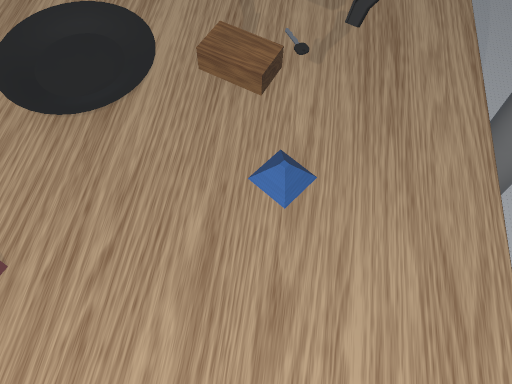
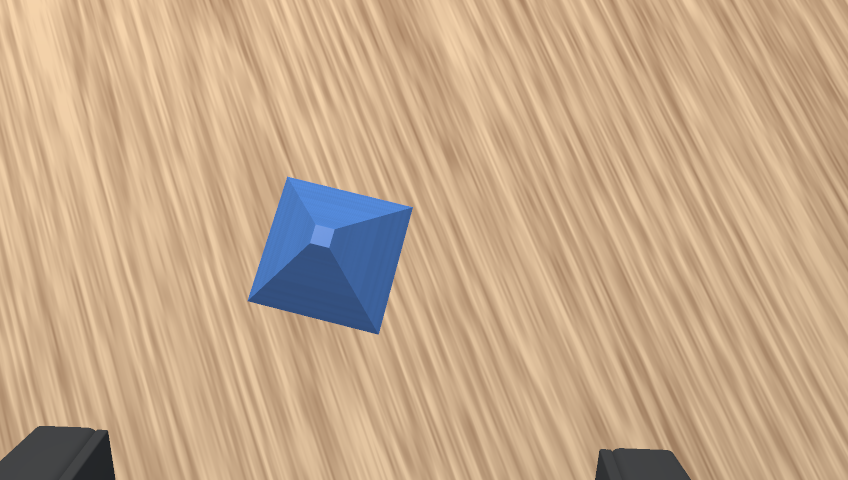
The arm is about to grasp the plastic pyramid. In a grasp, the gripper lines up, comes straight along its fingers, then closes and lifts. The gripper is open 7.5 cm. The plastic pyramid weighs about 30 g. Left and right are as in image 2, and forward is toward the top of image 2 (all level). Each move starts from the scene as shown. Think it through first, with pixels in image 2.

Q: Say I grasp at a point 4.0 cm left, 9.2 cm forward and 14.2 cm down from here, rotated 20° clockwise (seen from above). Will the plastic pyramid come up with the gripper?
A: Open fingertips: (203, 161) and (379, 229)
Their height above the table: 2.2 cm
Way in: clear.
The fingers overlap it by 1.1 cm from their tips.
They meet a corner or a slope.
That's too steep for friction to hold.
Answer: No.

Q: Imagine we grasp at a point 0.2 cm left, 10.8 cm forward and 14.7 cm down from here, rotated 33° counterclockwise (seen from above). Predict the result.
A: Open fingertips: (308, 206) and (469, 115)
Their height above the table: 1.7 cm
Way in: a finger hits the plastic pyramid at (312, 236).
Answer: A finger hits the plastic pyramid on the way in.

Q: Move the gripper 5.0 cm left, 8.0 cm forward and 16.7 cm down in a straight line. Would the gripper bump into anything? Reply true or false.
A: Path of the gripper's tip: (353, 470) to (276, 240)
Height above the table: 16.4 cm to -0.3 cm
After 17.5 cm, a finger hits the plastic pyramid at (374, 266).
Answer: true
